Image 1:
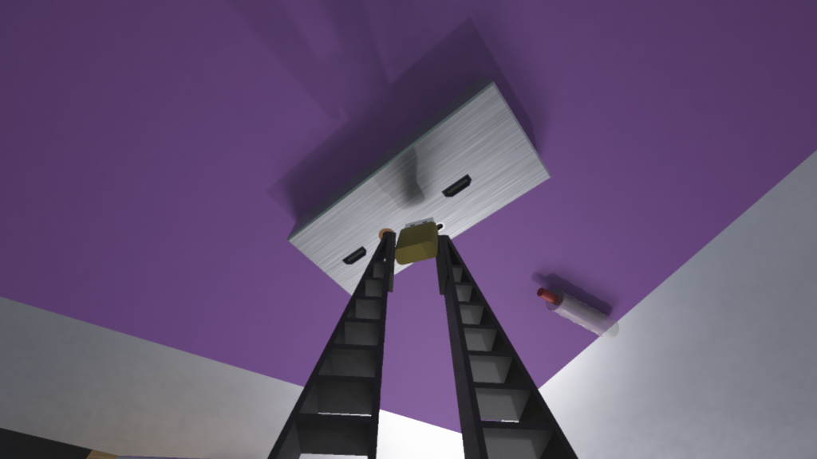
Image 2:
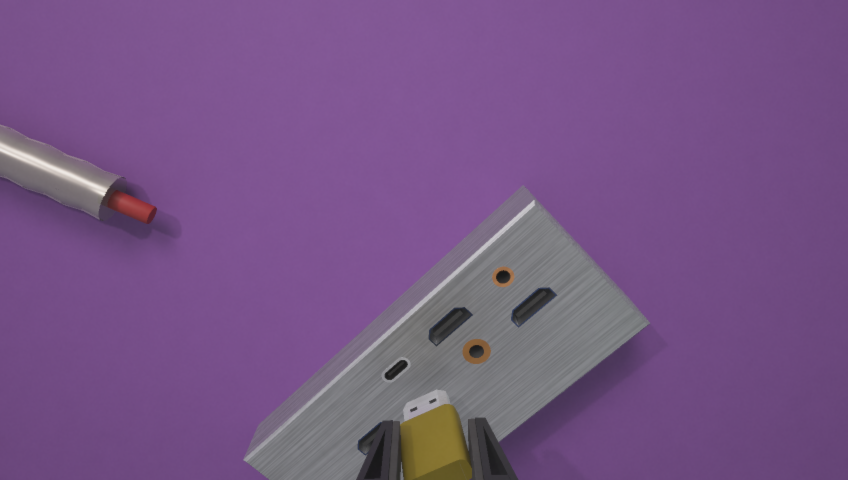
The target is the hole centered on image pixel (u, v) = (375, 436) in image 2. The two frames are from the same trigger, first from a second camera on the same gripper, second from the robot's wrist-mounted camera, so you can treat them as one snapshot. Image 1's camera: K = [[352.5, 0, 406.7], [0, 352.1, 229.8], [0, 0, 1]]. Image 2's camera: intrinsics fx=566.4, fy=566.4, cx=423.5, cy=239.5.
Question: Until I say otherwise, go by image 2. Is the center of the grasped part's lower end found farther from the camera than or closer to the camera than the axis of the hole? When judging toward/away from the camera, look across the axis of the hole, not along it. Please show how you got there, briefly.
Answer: Image 2: tip at (424, 400), hole at (375, 436)
Image 1: tip at (420, 224), hole at (457, 187)
Let g be the gap along the axis, d the offset away from image 2's camera, and s the offset to the right in image 2
s ≈ 14.6 mm
In image 2 it looks -11.6 mm out along the axis: 0.61 g + 0.79 d - 0.05 s = -11.6
In image 1 it looks 12.1 mm out along the axis: 0.44 g - 0.79 d - 0.43 s = 12.1
Solving: g = 7.2 mm, d = -19.3 mm
Answer: closer
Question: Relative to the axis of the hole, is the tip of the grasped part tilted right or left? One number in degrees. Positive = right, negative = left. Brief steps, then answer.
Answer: Tip at (424, 400)
20 mm back along its center line: (433, 450)
If it were straight, that would be at (424, 444)
The difference has a component of 9.4 px right
At about 3.73 px/mm, that's 9.4 / 3.73 = 2.5 mm
Its back end leans asin(2.5 / 20) = 7° that way, so its tip points left
Answer: -7
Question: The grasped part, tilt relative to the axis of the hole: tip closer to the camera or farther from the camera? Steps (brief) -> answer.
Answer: Tip at (424, 400)
20 mm back along its center line: (433, 450)
If it were straight, that would be at (424, 444)
The difference has a component of 6.3 px farther from the camera
At about 3.12 px/mm, that's 6.3 / 3.12 = 2.0 mm
Its back end leans asin(2.0 / 20) = 6° that way, so its tip points closer to the camera
Answer: closer
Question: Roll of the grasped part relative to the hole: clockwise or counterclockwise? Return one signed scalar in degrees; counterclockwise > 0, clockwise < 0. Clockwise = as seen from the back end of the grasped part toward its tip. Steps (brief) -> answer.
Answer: Across its tip, its midline runs from (403, 410) to (445, 391)
Matched to the hole, that would run from (408, 414) to (441, 386)
So it's rolled about 20° clockwise
Answer: -20
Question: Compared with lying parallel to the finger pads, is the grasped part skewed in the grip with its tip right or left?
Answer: left
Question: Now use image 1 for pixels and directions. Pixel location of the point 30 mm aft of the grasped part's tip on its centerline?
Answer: (415, 253)
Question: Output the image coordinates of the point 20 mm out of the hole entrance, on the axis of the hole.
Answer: (463, 206)
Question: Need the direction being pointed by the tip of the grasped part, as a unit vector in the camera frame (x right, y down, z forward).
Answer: [0.11, -0.41, 0.90]
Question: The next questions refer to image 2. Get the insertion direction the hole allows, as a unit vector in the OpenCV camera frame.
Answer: [0.00, -0.31, 0.95]
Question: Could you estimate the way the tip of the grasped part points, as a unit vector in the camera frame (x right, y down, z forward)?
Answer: [-0.12, -0.41, 0.90]
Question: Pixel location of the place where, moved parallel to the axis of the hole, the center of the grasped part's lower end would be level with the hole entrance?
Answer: (424, 387)
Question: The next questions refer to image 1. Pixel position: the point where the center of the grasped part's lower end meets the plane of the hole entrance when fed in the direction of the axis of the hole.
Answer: (420, 217)
